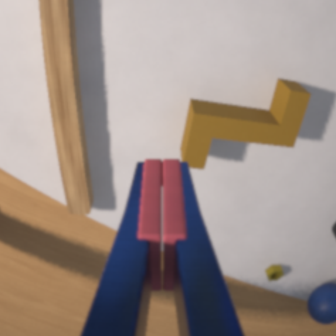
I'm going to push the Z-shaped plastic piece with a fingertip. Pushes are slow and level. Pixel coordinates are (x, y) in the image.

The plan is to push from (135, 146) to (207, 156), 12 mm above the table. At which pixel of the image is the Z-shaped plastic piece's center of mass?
(242, 123)

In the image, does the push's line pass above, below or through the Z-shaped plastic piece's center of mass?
Below it

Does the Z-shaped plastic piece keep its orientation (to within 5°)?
No
